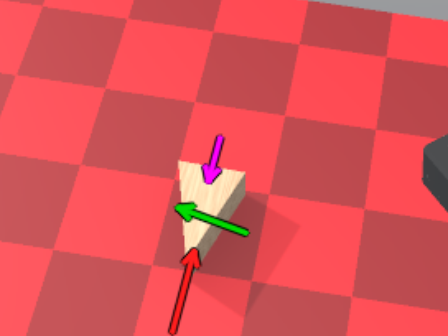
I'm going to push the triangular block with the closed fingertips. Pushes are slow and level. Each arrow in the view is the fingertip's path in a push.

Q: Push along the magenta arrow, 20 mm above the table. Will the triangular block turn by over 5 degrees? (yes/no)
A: no
